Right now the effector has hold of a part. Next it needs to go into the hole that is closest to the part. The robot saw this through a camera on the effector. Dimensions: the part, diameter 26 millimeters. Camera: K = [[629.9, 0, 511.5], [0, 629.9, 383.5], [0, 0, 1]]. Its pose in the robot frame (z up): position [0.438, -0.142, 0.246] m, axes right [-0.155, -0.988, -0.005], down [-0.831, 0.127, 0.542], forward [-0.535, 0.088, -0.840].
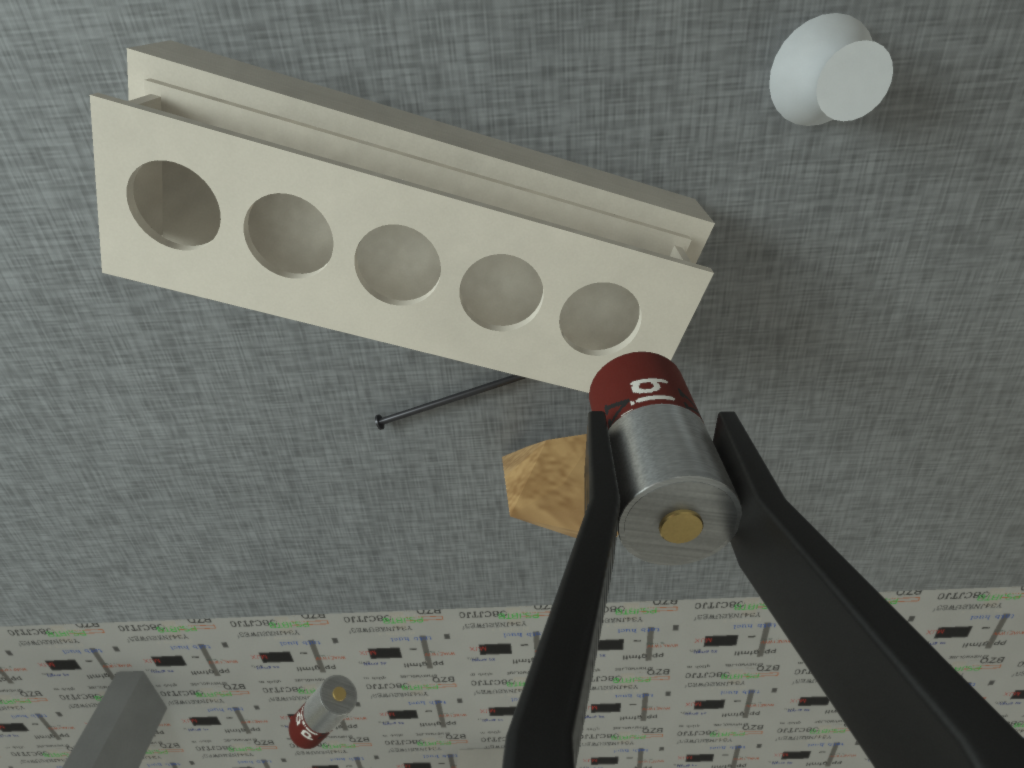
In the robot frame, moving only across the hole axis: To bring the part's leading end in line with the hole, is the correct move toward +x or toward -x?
+x
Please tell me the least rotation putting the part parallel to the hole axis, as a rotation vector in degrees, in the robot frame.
[-1, 0, 0]
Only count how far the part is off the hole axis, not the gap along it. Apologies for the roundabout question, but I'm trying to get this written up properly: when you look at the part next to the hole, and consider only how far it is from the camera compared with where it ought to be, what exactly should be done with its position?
Move it closer to the camera
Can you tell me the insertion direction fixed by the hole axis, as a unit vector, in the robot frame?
[0.00, 0.00, -1.00]
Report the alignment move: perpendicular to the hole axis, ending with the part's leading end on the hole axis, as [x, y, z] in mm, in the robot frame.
[3.0, 5.2, 0.0]
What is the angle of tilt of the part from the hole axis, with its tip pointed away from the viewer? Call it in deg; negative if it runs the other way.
-0.5
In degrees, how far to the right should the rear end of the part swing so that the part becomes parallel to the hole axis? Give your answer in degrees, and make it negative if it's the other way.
-1.3
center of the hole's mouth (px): [600, 320]
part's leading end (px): [636, 391]
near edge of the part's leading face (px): [625, 353]
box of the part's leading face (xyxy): [589, 350, 683, 429]
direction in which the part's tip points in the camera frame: [-0.02, -0.54, 0.84]
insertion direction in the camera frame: [0.00, -0.54, 0.84]
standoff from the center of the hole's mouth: 38.7 mm
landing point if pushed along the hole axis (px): [617, 326]
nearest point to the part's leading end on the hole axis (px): [616, 384]
